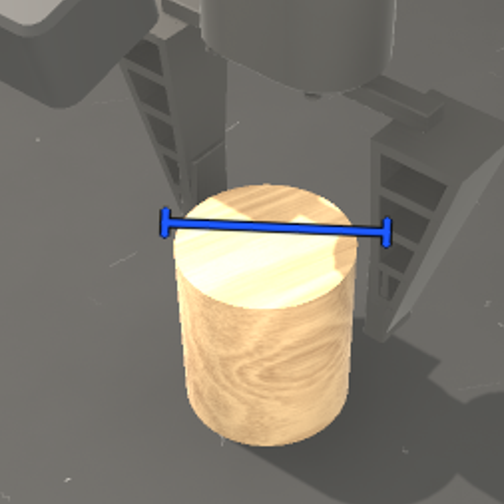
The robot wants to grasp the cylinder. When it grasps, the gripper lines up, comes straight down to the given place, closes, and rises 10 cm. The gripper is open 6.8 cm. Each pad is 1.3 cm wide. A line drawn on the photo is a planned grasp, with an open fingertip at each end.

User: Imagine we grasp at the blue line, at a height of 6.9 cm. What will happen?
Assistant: The fingers miss it, and close on air.
